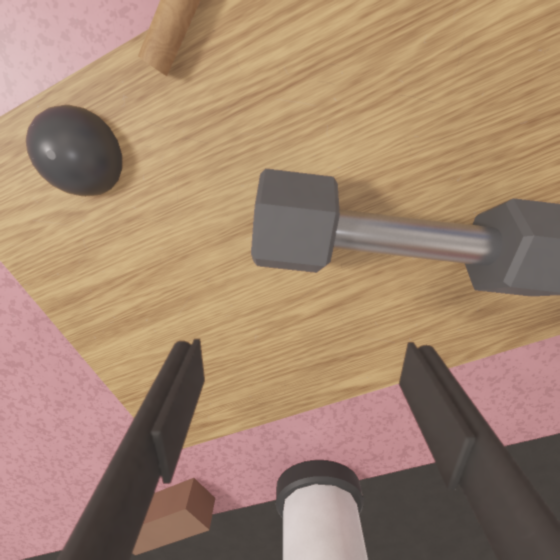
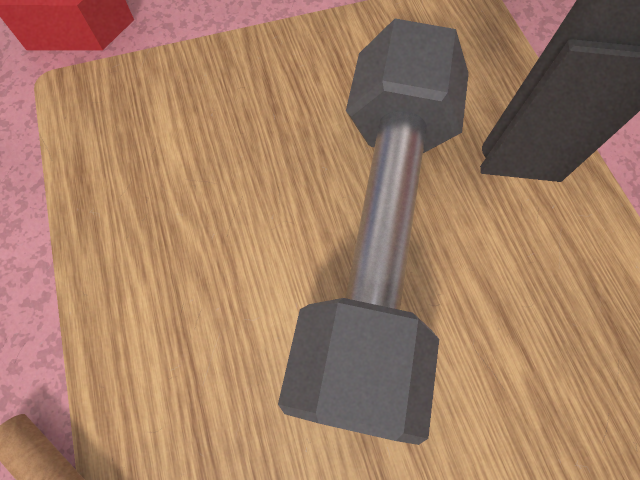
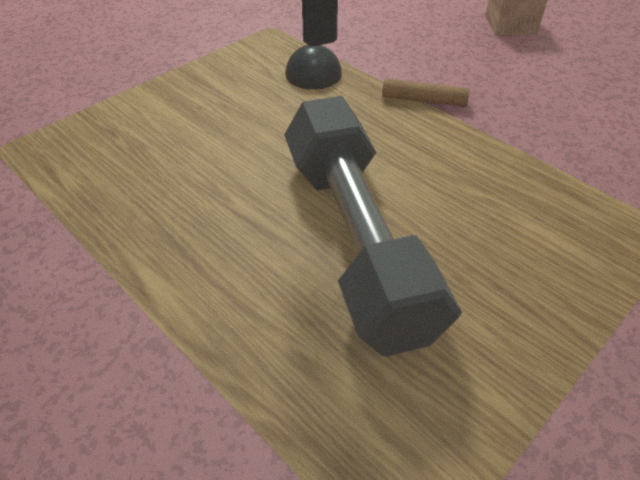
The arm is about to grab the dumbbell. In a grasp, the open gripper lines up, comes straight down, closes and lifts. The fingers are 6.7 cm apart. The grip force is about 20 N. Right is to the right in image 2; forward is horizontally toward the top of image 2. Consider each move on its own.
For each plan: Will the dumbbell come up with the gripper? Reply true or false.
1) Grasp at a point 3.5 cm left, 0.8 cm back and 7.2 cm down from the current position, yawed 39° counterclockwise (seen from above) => false
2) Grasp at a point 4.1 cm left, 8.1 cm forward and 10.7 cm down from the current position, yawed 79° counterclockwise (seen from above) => false
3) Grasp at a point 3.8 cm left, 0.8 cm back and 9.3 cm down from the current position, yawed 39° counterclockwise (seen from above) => false
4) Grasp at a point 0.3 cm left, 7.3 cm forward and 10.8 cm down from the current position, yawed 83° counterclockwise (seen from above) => true
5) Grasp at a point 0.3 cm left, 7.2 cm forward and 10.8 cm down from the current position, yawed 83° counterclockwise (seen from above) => true
